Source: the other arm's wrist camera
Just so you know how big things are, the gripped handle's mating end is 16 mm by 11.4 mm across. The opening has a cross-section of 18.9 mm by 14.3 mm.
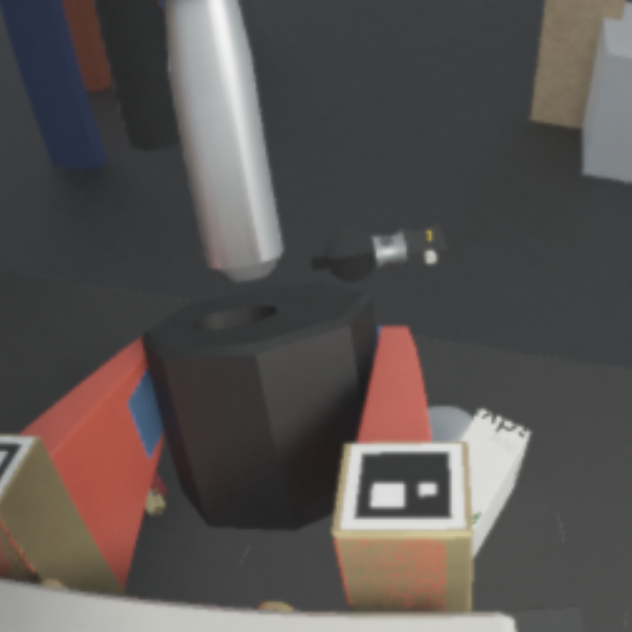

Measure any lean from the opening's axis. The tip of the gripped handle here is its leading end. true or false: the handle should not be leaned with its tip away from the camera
true
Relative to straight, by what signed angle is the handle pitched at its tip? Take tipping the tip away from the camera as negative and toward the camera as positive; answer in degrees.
-9°
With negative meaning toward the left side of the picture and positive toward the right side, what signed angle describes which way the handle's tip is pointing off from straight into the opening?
+3°
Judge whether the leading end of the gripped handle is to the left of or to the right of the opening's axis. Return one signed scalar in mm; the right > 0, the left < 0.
4.7
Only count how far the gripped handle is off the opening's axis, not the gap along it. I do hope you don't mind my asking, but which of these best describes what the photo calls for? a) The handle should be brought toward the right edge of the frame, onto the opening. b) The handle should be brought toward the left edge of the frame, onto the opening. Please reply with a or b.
b
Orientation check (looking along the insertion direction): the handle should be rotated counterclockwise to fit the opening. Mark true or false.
True
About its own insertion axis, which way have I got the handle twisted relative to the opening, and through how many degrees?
Clockwise, through 8 degrees.
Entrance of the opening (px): [233, 317]
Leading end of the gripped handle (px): [248, 274]
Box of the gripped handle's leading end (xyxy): [226, 266, 271, 282]
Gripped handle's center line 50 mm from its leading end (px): [204, 29]
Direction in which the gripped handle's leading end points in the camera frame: [0.09, 0.88, 0.46]
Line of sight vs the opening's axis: 76°
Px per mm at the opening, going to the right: 4.7
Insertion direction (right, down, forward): [0.10, 0.94, 0.31]
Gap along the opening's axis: 8.7 mm
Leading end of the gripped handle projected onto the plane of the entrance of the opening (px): [255, 314]
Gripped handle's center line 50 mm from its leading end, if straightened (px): [216, 32]
